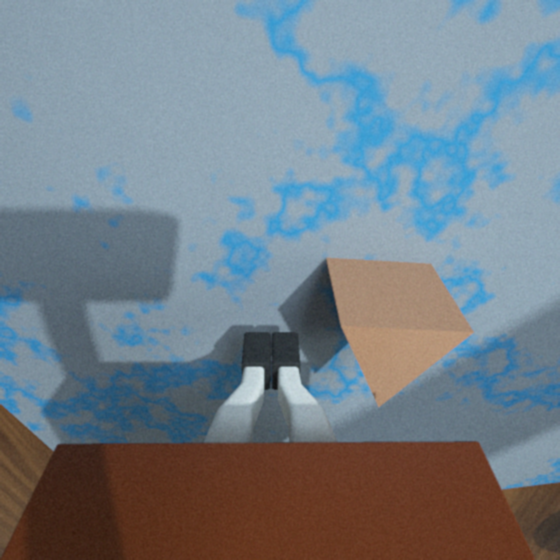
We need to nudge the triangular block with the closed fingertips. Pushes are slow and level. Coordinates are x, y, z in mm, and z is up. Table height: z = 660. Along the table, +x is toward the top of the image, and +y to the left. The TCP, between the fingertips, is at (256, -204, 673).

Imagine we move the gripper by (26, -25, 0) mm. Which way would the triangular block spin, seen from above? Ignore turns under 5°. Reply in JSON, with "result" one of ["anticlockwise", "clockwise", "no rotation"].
{"result": "clockwise"}

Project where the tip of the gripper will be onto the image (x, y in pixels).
(346, 286)
